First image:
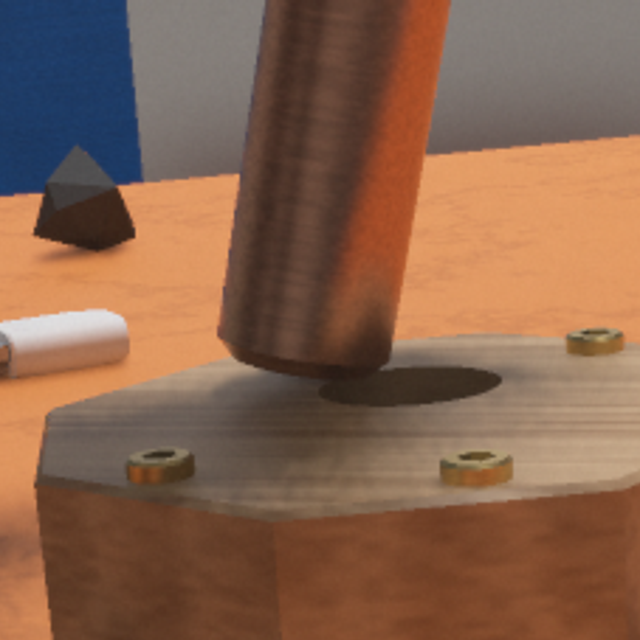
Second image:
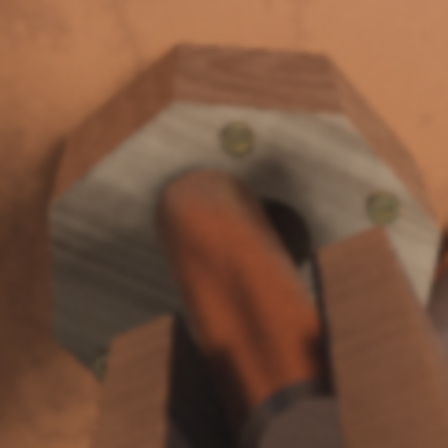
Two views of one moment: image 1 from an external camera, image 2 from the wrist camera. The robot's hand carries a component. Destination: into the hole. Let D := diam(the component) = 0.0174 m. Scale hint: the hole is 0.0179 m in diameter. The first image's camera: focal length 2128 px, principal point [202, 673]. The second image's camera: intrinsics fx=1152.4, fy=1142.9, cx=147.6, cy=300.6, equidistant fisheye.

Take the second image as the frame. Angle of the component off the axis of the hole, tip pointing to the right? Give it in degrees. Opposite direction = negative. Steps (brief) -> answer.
Tip at [202, 211]
50 mm back along its center line: [286, 386]
If it were straight, that would be at [198, 391]
The difference has a component of 87.8 px to the right
At about 7.73 px/mm, that's 87.8 / 7.73 = 11.4 mm
Its back end leans asin(11.4 / 50) = 13° that way, so its tip points to the left
Answer: -13
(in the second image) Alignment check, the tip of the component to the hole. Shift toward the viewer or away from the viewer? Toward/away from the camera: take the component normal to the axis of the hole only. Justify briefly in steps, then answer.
The second image: tip at [202, 211], hole at [259, 243]
The first image: tip at [300, 365], hole at [409, 385]
Let g be the gap along the axis, d the offset away from the second image's camera, and s the offset to the right in the second image
s ≈ -9.3 mm
In the second image it looks -5.9 mm out along the axis: 0.49 g + 0.87 d + 0.04 s = -5.9
In the first image it looks 2.7 mm out along the axis: 0.98 g - 0.2 d + 0.05 s = 2.7
Solving: g = 1.7 mm, d = -7.3 mm
Answer: away
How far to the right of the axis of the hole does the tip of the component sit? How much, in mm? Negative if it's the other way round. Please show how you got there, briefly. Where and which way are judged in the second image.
Tip at [202, 211], hole at [259, 243]
Gap along the axis ≈ 1.7 mm
Pushed straight in, it lands at [203, 207]
Its miss has a component of 55.2 px to the left
Scale that way ≈ 5.94 px/mm
Offset = 55.2 / 5.94 = 9.3 mm
Answer: -9.3
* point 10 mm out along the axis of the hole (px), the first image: [403, 283]
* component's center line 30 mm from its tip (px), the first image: [349, 56]
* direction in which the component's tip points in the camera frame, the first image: [-0.14, 0.94, 0.31]
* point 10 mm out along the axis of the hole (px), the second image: [261, 273]
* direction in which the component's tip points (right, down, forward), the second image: [-0.18, -0.52, 0.83]
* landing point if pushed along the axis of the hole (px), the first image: [301, 382]
